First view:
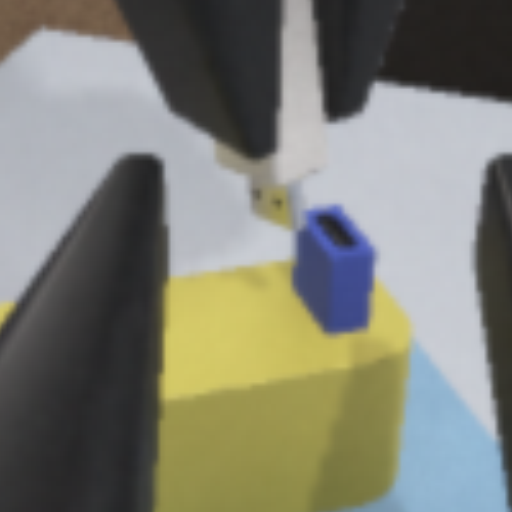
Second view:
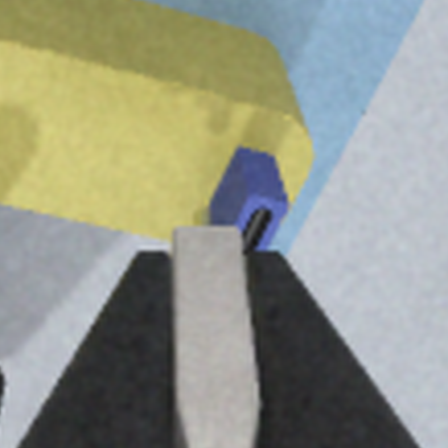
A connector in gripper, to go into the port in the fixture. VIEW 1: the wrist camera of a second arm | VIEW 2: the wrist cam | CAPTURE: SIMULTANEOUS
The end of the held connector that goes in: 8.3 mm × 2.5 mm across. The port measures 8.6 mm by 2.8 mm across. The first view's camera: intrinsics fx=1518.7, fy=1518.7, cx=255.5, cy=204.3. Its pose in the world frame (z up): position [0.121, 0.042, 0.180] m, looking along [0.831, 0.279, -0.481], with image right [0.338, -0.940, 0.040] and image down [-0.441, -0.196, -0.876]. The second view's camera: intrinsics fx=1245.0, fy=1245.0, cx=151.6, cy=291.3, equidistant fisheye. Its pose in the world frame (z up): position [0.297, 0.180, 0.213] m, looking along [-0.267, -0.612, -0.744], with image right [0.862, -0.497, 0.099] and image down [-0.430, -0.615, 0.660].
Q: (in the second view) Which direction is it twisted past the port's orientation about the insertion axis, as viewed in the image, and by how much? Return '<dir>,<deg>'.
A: counterclockwise,20
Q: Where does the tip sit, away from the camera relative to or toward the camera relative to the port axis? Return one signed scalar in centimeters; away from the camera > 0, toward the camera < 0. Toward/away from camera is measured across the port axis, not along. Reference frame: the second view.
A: -0.38
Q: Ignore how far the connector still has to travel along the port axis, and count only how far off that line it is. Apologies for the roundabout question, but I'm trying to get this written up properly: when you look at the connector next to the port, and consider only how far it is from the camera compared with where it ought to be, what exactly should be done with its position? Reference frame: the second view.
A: Move it farther from the camera
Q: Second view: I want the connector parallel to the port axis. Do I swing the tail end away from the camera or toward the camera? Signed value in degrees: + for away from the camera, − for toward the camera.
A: 9
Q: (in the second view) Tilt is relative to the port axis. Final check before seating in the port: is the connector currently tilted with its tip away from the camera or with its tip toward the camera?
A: It is tilted with its tip 9° away from the camera.
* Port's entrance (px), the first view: [335, 230]
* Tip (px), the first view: [279, 220]
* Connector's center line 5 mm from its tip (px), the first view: [274, 180]
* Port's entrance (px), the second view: [252, 234]
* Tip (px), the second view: [203, 235]
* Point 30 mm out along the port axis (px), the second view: [296, 406]
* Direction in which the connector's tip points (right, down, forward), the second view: [0.00, -0.56, 0.83]
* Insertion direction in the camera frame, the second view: [-0.10, -0.66, 0.74]
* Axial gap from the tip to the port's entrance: 0.26 cm
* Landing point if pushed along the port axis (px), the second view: [200, 222]
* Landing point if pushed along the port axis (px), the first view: [278, 239]
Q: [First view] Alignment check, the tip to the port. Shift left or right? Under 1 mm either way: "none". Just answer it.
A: Right
